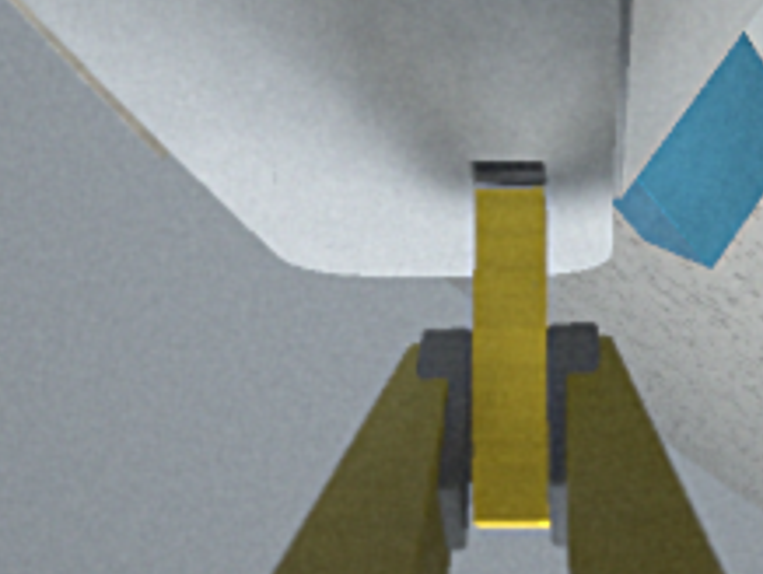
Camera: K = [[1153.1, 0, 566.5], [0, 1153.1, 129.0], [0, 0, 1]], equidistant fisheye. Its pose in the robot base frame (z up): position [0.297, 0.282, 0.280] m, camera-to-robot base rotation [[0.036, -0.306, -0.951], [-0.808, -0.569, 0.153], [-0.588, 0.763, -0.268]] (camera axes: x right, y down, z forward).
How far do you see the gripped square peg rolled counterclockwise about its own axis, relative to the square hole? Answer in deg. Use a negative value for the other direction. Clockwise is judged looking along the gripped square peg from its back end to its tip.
-0.3
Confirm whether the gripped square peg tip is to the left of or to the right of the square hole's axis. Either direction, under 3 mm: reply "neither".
neither
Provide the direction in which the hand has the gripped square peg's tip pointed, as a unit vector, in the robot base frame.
[-0.09, 0.60, -0.80]
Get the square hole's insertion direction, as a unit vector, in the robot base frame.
[-0.05, 0.59, -0.80]
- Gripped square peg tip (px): (511, 200)
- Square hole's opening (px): (508, 173)
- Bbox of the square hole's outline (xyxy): [469, 161, 544, 184]
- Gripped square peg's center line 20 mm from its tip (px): (512, 360)
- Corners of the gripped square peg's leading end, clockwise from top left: (474, 189), (544, 187), (546, 210), (480, 212)
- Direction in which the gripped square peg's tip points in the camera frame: [-0.02, -0.92, 0.39]
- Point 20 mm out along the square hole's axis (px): (507, 334)
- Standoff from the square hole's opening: 3.0 mm
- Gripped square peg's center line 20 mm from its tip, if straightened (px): (510, 361)
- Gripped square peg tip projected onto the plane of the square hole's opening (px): (511, 176)
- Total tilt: 2.5°
